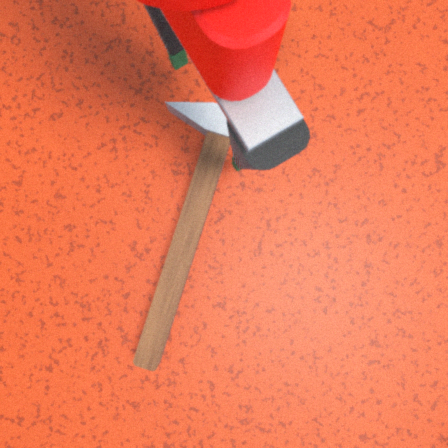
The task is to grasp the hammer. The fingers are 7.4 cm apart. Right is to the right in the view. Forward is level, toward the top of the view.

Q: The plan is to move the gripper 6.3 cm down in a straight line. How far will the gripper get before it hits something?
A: About 4.4 cm
